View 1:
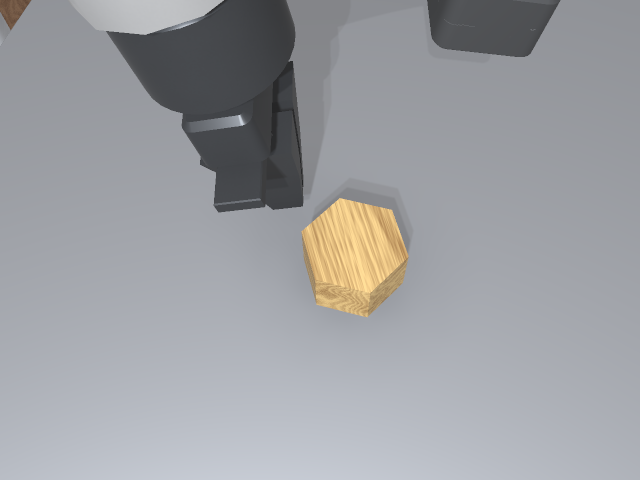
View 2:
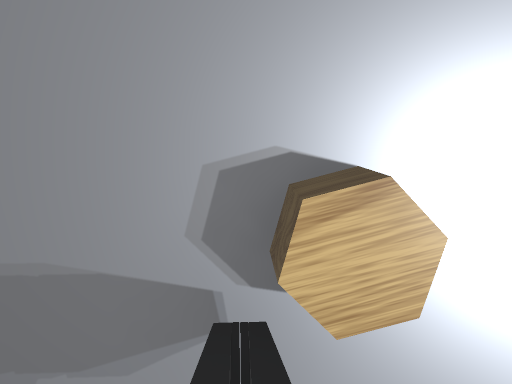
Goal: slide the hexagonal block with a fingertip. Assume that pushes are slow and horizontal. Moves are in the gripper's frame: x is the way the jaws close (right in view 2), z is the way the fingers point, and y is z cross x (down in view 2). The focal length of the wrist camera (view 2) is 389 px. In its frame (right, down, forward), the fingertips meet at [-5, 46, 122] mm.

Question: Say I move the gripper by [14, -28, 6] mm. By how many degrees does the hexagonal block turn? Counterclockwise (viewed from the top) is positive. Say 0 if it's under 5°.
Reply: -27

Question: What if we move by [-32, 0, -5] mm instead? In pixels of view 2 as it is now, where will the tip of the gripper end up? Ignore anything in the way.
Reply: [132, 353]
